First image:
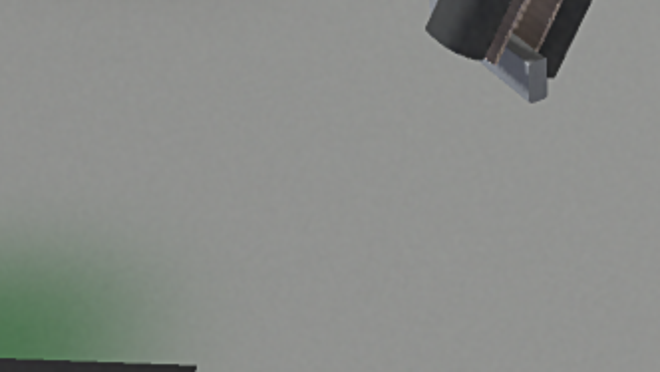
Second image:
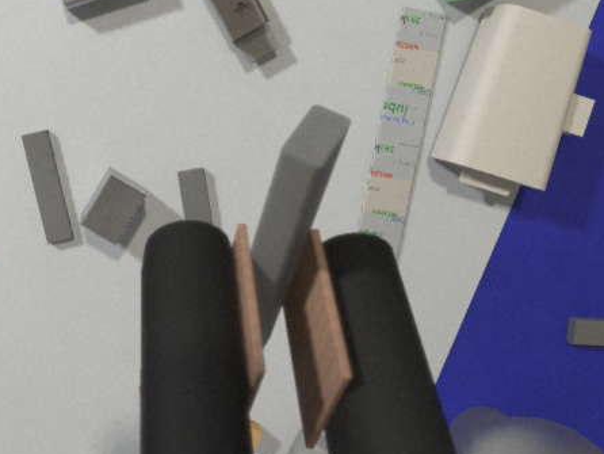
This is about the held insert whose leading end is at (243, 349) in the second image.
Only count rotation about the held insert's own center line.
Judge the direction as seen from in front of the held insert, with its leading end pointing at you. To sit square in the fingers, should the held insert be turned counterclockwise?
No

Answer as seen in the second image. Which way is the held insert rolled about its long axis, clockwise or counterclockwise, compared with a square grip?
Clockwise
